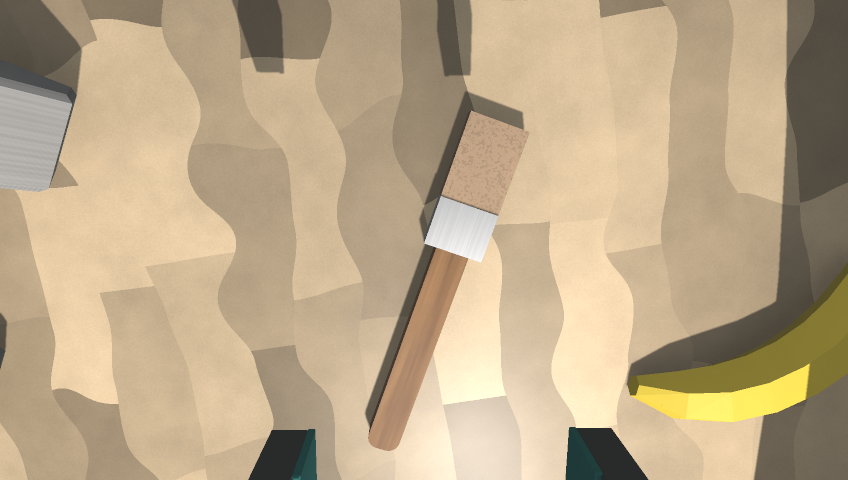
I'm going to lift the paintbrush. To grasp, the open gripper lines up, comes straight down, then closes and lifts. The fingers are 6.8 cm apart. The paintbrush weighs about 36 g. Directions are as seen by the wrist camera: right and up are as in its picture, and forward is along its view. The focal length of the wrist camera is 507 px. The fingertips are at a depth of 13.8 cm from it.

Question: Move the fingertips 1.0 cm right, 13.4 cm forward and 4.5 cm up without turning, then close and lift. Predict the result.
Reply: It's held firmly, and lifts cleanly.
